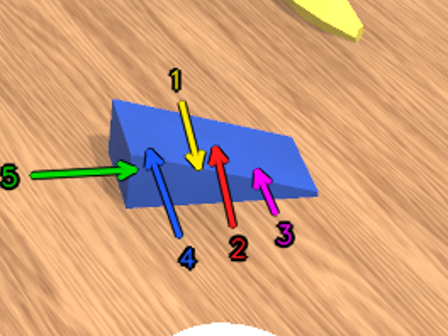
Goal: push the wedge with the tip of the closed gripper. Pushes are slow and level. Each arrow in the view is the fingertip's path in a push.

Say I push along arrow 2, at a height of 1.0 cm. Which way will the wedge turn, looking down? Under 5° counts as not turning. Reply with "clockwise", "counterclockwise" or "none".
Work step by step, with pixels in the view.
The push goes from (232, 225) to (215, 149).
In the view, it goes mostly up.
The center of mass is at (187, 157).
The push's line passes right of the center of mass.
Pushing up, right of the center of mass, turns it counterclockwise.
Answer: counterclockwise
